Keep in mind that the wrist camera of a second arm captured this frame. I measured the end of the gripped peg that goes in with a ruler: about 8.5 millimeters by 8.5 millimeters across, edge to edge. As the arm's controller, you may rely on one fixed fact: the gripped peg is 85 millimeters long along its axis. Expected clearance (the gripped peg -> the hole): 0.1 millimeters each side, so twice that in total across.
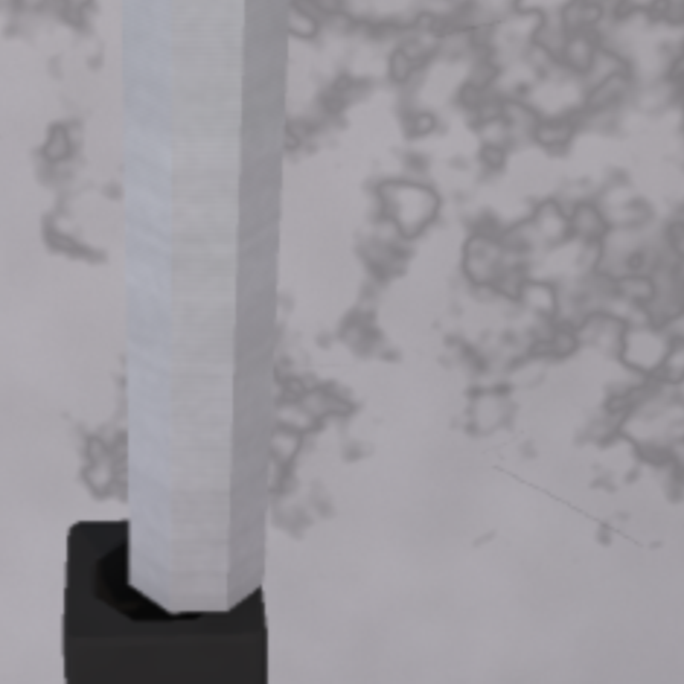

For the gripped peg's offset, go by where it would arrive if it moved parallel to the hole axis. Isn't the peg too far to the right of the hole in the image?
Yes
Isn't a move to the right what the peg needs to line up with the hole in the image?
No
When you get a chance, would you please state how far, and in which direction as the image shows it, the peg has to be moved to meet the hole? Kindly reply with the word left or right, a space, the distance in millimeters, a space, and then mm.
left 2 mm
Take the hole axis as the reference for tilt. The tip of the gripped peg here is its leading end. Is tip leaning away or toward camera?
away
